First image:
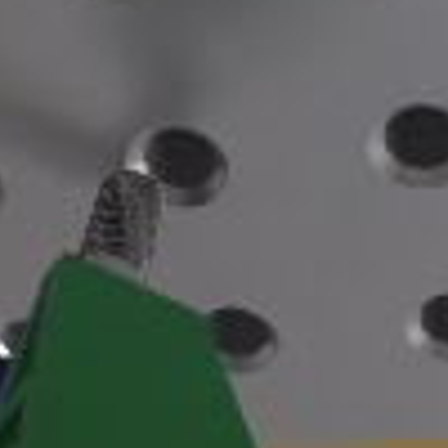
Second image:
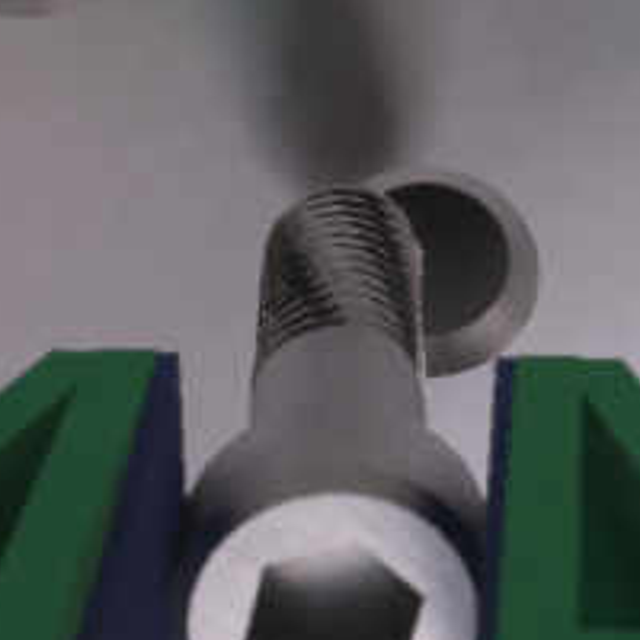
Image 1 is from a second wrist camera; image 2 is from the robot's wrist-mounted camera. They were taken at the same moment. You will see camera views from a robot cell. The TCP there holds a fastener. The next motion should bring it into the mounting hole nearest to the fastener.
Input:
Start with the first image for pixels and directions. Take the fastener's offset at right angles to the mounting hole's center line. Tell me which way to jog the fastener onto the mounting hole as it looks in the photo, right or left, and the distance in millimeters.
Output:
Right, 3.9 millimeters
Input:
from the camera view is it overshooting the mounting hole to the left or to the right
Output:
to the left
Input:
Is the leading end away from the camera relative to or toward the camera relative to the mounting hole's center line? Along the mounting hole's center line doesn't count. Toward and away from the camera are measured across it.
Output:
Away
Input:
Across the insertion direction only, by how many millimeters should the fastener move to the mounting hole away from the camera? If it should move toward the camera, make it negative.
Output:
-2.9 mm
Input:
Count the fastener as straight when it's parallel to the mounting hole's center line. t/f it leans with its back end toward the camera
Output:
true
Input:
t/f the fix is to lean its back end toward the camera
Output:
false
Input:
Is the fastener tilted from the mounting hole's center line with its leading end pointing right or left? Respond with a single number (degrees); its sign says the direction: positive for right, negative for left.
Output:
-1.2
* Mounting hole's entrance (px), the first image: (177, 167)
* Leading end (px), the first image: (132, 196)
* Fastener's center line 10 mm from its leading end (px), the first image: (117, 249)
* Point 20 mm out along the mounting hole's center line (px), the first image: (142, 286)
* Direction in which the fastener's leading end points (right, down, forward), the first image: [0.07, -0.59, 0.80]
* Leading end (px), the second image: (341, 253)
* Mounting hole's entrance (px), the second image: (424, 273)
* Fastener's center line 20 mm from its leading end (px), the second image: (337, 452)
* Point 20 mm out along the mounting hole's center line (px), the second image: (394, 471)
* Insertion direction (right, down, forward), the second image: [-0.01, -0.25, 0.97]
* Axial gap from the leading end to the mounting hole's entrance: 3.8 mm
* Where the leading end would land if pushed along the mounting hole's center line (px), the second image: (348, 221)
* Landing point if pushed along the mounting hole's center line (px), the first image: (139, 175)
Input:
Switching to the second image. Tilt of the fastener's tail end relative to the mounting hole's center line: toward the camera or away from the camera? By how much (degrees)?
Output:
1.3° toward
